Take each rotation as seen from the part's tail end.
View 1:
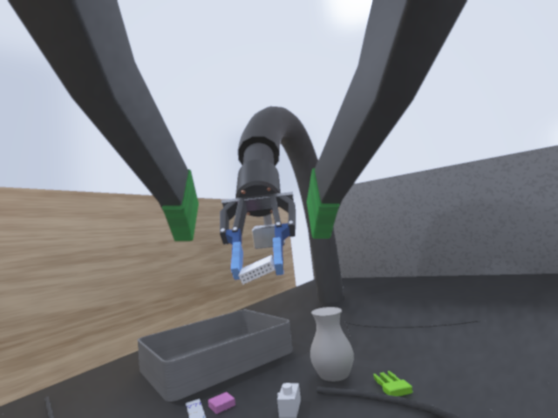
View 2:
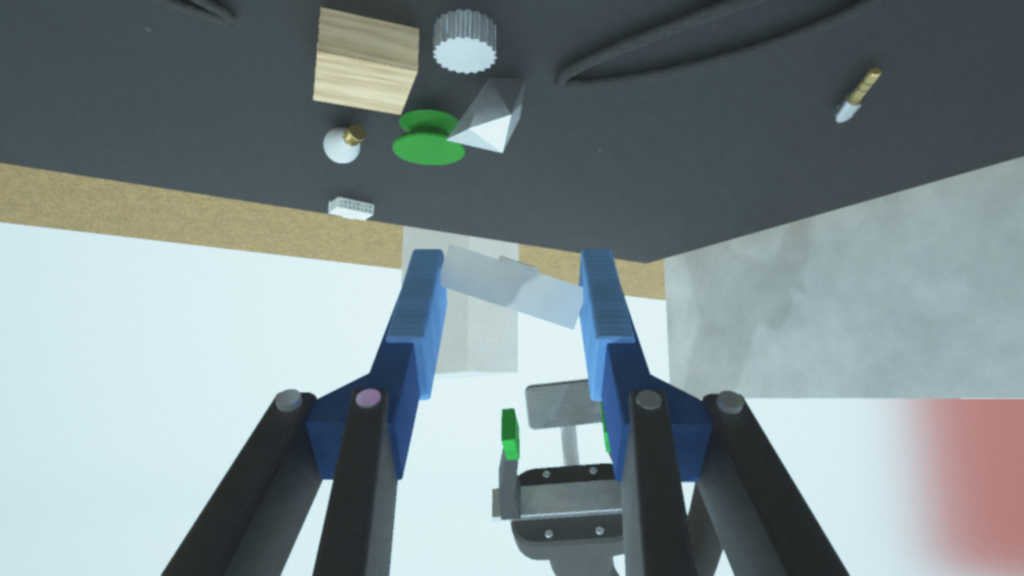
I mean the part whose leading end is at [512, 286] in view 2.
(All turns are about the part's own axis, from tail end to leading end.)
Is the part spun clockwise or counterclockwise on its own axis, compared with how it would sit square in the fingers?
Clockwise
